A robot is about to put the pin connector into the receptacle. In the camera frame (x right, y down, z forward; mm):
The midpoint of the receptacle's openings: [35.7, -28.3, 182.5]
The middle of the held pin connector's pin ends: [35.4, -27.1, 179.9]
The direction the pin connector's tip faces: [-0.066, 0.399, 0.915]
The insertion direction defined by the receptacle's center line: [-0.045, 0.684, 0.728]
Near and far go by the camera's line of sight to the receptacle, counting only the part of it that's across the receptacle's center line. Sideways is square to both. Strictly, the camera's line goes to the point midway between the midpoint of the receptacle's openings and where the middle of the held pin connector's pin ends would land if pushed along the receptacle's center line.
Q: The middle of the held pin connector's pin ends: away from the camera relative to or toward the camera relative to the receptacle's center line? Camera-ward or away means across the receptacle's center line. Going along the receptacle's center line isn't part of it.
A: toward
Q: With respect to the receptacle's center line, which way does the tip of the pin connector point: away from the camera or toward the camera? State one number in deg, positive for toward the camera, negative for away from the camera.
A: -19
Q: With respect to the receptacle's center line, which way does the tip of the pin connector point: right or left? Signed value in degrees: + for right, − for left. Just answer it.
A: -7
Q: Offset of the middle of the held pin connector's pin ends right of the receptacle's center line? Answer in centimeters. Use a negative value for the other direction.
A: 0.04
